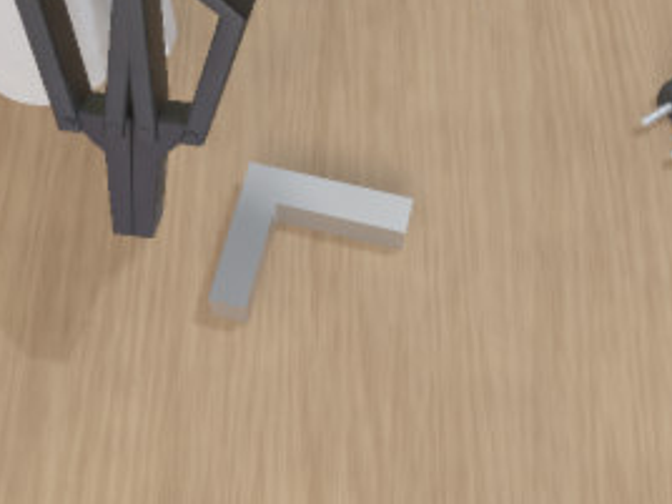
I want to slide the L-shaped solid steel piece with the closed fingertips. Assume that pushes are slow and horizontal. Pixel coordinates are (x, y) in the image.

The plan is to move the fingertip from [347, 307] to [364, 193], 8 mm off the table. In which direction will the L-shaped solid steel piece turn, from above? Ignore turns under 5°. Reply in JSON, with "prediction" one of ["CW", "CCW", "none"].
{"prediction": "CCW"}
